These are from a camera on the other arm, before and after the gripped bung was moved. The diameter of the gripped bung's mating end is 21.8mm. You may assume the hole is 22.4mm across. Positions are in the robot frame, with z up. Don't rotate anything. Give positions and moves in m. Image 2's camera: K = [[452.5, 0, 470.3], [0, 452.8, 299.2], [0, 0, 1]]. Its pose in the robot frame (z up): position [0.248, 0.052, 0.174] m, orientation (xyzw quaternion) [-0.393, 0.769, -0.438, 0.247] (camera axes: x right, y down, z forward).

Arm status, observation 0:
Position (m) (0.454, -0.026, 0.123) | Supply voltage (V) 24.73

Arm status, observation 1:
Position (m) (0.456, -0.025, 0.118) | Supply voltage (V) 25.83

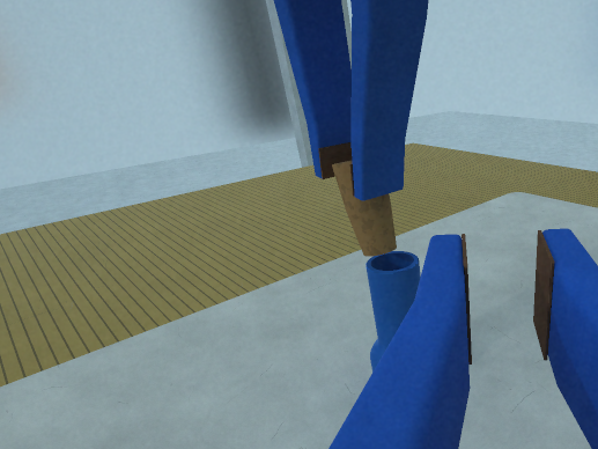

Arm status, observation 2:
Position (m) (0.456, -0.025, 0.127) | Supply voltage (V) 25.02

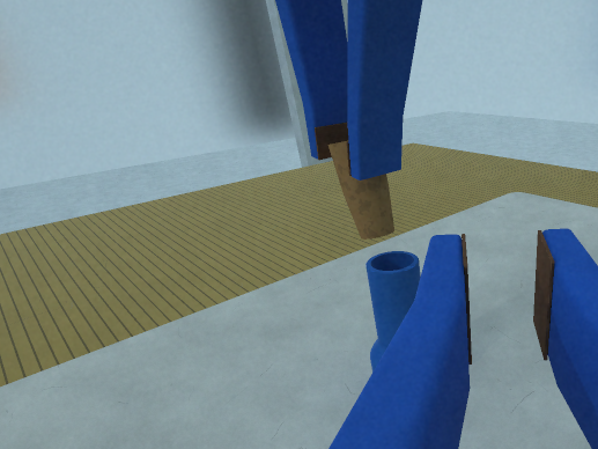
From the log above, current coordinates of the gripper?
(0.456, -0.025, 0.127)
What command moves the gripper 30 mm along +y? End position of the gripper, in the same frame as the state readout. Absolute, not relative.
(0.456, 0.005, 0.127)
